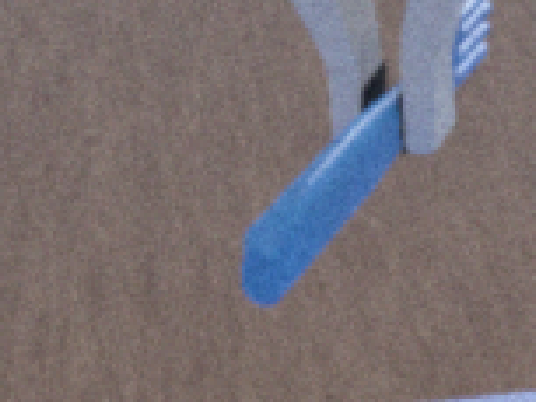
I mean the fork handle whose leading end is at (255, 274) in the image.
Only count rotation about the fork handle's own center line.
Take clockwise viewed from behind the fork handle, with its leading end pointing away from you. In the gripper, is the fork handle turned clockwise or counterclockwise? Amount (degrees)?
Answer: Counterclockwise, 7.2°

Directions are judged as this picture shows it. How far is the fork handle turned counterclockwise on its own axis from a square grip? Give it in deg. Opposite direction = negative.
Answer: -7.2

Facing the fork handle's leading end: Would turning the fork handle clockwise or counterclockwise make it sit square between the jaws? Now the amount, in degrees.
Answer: Counterclockwise, 7.2°

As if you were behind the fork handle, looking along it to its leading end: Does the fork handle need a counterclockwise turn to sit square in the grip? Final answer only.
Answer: No
